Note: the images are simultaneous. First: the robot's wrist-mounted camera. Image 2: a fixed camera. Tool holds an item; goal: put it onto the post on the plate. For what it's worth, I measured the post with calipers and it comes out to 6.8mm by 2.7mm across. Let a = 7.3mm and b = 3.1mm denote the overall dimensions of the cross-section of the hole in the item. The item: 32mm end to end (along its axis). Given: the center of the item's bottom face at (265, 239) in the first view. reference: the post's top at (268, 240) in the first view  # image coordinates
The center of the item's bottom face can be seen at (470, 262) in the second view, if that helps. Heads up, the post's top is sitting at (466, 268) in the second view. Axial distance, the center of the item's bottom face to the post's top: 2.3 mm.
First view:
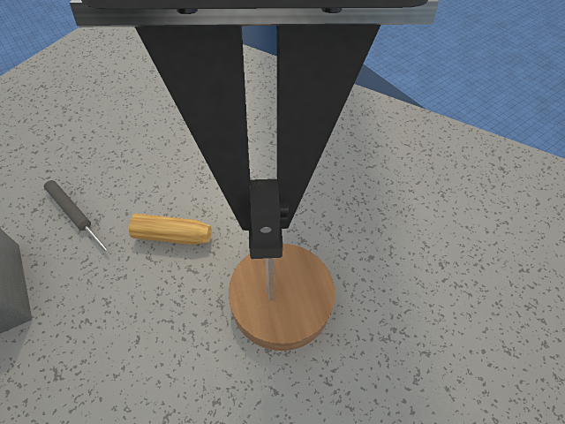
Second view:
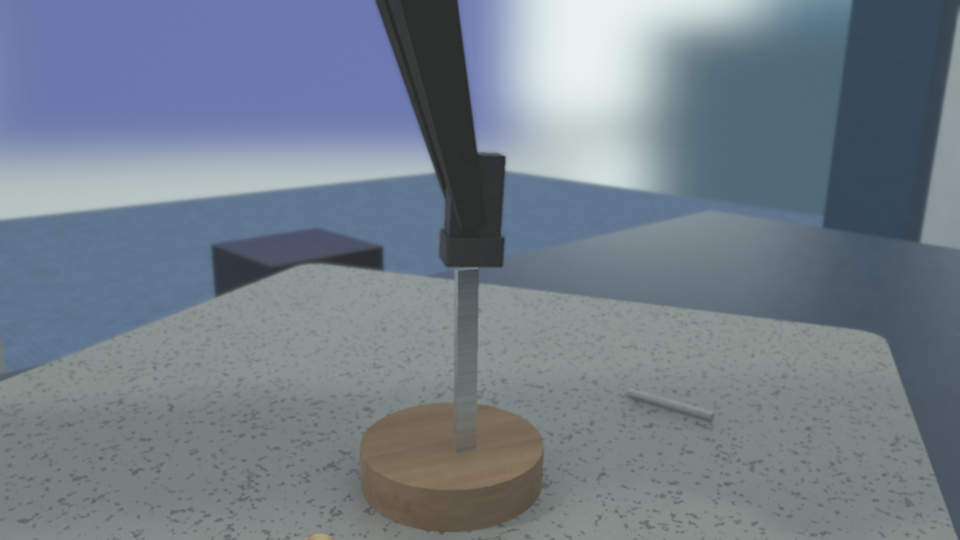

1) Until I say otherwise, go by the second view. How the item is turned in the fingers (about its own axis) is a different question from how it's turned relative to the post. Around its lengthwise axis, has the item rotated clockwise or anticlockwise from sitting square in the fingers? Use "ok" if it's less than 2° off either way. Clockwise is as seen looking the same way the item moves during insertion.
ok
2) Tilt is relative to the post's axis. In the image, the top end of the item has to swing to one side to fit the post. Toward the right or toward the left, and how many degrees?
Toward the left, 2.4°
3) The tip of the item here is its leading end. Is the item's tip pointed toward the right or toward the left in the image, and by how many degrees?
Toward the left, 2.4°
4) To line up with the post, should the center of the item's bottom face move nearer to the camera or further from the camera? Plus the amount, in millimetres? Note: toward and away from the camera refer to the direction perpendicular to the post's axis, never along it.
1.3 mm further
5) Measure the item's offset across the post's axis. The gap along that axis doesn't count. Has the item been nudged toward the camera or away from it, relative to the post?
Toward it
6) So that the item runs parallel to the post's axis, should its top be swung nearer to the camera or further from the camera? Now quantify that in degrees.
1.1° nearer
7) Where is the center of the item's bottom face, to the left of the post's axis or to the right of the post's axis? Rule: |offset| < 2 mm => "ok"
ok
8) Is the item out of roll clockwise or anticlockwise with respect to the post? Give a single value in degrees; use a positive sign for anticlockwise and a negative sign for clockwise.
-12.1
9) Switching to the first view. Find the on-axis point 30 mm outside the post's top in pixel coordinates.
(267, 199)
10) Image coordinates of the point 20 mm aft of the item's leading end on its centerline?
(265, 215)
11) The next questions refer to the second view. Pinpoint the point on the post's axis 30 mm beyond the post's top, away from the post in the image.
(467, 169)
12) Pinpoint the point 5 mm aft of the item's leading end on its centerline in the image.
(471, 246)
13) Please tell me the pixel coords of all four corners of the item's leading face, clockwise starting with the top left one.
(438, 257), (493, 257), (503, 268), (445, 267)
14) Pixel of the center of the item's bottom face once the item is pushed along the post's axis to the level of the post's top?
(470, 269)
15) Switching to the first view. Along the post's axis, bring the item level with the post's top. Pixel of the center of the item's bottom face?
(265, 242)
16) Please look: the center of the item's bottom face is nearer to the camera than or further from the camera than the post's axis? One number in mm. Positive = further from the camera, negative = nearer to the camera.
-0.8
